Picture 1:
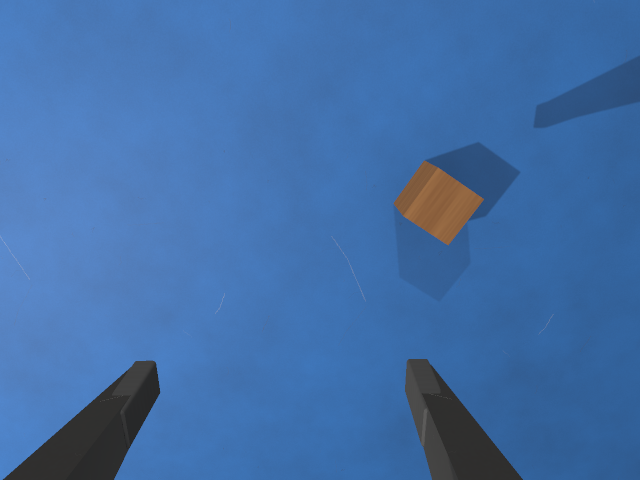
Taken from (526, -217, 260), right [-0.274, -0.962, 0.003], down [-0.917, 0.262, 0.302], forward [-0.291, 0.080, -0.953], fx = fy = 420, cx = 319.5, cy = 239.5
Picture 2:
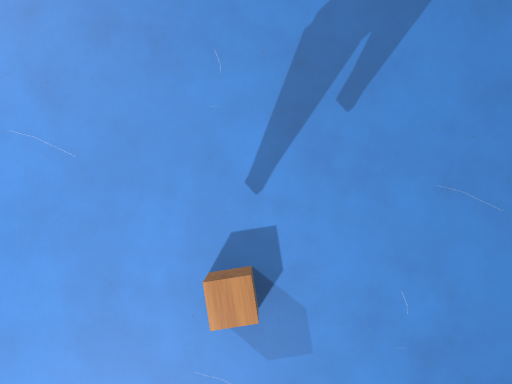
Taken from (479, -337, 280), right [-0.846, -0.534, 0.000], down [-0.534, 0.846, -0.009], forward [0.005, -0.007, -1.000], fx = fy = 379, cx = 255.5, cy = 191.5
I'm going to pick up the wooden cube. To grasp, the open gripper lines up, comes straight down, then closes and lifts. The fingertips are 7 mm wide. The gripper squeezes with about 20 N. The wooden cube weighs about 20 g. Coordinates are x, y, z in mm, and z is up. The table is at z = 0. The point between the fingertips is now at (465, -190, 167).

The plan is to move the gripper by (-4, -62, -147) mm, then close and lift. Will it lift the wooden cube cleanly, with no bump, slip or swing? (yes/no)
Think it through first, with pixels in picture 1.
Open fingertips: (352, 202) and (461, 201)
Their height above the table: 20 mm
Way in: a finger hits the wooden cube at (478, 198).
Answer: no

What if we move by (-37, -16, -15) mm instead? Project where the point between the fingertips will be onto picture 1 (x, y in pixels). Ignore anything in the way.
(369, 429)

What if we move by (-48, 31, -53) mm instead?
(256, 410)

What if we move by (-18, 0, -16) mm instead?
(303, 391)

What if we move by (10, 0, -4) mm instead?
(270, 334)
